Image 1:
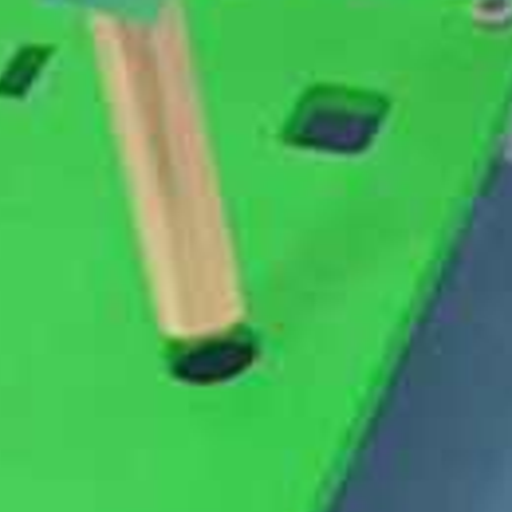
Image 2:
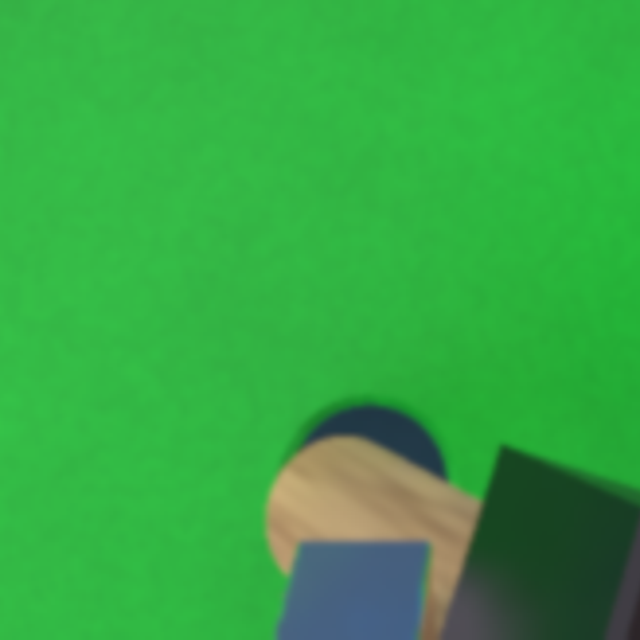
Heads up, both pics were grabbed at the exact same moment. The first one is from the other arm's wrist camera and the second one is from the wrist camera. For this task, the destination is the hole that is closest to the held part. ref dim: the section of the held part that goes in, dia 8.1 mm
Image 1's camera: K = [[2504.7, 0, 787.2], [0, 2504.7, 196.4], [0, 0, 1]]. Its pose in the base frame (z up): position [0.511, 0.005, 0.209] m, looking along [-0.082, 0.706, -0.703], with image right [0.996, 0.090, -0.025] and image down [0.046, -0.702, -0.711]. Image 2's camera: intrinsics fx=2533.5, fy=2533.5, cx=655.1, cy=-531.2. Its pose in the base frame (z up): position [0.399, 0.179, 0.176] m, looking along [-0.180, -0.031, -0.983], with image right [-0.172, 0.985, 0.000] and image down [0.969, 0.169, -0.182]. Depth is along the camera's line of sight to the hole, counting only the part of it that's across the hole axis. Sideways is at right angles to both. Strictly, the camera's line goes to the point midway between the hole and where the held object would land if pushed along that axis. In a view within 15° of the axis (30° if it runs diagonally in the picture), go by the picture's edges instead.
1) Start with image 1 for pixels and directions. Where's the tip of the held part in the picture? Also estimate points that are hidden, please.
[201, 316]

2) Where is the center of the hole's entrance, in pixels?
[211, 346]

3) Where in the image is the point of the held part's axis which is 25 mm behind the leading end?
[149, 84]

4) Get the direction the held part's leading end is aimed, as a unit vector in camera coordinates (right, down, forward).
[0.10, 0.90, 0.41]

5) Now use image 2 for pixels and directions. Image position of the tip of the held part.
[338, 514]

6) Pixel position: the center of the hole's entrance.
[367, 490]

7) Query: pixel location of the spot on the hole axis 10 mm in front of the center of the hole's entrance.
[346, 530]

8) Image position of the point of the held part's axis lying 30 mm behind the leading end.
[495, 619]

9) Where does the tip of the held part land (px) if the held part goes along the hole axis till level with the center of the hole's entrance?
[350, 493]

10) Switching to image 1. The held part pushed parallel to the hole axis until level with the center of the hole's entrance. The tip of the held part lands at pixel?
[212, 353]

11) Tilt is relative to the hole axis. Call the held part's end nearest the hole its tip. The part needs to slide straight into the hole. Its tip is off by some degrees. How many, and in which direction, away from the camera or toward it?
20 degrees, toward the camera.

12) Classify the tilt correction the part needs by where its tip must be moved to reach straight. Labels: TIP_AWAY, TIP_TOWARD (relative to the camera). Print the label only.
TIP_AWAY

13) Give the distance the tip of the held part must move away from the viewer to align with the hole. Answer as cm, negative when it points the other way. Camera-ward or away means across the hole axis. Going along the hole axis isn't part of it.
0.10

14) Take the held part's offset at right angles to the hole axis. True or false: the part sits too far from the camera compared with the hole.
False
